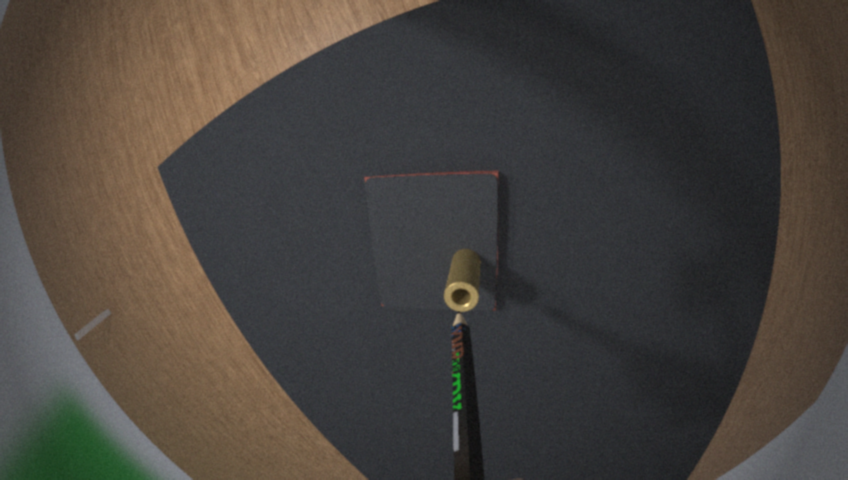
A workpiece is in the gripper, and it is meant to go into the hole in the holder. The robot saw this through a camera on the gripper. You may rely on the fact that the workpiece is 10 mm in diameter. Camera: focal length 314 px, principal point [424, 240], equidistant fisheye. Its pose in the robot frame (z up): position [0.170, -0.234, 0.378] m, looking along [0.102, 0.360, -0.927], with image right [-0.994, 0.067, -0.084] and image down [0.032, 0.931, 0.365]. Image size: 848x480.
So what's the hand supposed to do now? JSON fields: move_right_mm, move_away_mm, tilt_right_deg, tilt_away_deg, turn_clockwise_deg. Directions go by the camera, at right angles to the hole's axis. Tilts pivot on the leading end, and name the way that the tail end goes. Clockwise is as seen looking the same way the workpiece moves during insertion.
{"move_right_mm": 0.0, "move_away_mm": 0.0, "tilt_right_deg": -7, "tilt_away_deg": 2, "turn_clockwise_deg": 0}
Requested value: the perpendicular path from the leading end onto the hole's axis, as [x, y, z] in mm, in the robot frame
[0.0, 0.0, 0.0]
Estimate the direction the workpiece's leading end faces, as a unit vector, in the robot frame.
[0.03, 0.02, -1.00]
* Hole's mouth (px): [461, 297]
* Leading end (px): [459, 311]
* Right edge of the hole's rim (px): [470, 299]
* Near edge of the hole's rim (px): [462, 289]
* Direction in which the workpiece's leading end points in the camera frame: [0.06, -0.34, 0.94]
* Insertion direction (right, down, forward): [0.18, -0.37, 0.91]
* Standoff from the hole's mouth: 14 mm
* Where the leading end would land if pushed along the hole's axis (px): [461, 297]
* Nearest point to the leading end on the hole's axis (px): [459, 311]
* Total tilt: 7°
